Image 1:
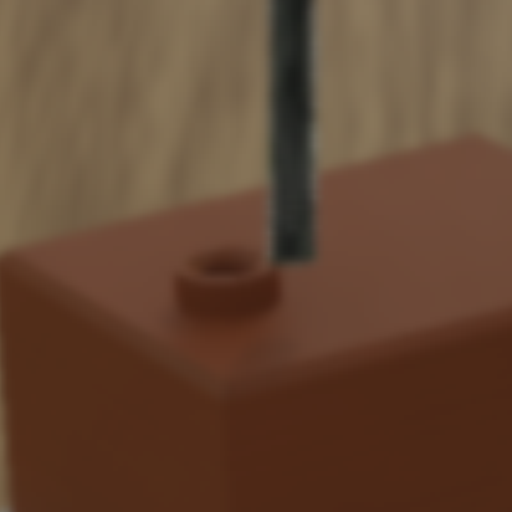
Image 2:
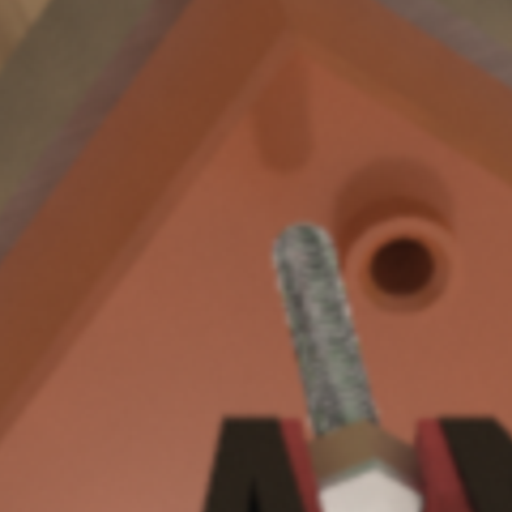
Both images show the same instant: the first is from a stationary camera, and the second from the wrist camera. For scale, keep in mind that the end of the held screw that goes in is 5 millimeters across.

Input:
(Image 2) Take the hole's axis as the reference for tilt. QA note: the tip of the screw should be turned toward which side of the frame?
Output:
Left

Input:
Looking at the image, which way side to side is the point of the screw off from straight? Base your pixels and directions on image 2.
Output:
Right

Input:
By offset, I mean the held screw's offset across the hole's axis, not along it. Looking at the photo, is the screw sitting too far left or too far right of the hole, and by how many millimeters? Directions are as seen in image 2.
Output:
Too far left, 7.3 mm

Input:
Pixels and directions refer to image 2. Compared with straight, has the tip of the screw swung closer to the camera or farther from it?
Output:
closer

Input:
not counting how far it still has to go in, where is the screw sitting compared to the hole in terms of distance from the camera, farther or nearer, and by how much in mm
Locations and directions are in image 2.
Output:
nearer, 6.5 mm

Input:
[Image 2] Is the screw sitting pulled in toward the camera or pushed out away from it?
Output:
Pulled in toward the camera, 6.5 mm.
